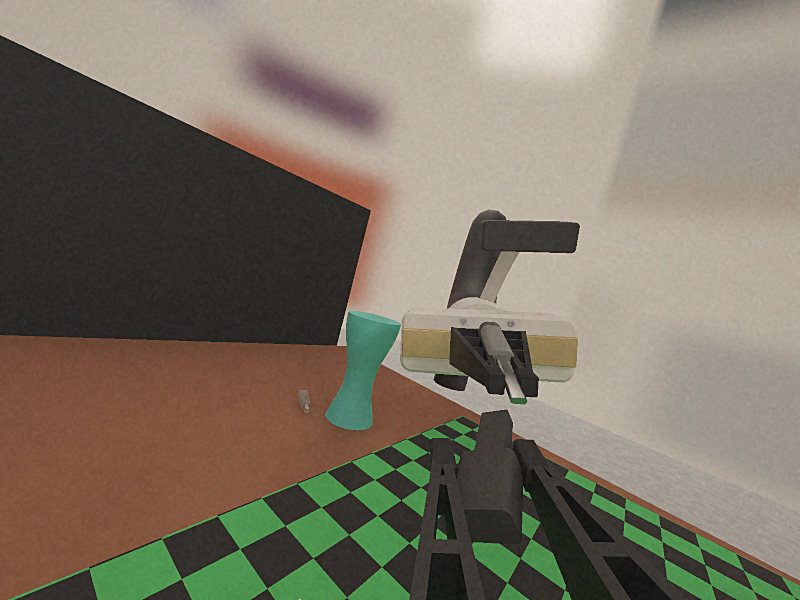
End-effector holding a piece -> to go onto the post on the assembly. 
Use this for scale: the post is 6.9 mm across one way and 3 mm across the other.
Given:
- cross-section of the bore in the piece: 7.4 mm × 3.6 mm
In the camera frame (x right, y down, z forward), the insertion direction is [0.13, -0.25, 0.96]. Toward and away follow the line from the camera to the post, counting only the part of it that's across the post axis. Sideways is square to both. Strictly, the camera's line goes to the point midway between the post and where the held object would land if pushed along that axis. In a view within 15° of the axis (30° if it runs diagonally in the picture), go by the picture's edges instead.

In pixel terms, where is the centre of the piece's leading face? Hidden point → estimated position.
(497, 417)

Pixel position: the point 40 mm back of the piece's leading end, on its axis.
(485, 505)

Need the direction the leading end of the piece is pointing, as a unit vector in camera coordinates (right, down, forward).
[0.35, -0.35, 0.87]

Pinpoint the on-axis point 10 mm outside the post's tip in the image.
(524, 415)

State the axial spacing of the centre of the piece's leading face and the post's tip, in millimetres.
4 mm

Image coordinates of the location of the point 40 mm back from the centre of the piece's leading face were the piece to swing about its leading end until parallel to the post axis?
(518, 499)

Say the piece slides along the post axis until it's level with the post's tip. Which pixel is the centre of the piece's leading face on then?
(495, 412)

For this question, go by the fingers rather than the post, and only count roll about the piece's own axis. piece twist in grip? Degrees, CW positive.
-26.4°

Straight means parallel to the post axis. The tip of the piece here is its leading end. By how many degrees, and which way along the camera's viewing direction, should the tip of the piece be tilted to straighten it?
2.1° away from the camera

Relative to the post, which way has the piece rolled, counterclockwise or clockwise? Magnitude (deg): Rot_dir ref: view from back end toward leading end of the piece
counterclockwise, 24.6 degrees

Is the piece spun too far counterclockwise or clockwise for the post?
Counterclockwise

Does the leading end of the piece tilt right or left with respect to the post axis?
right

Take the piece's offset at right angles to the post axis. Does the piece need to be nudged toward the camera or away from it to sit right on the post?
Toward it

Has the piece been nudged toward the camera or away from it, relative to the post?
Away from it
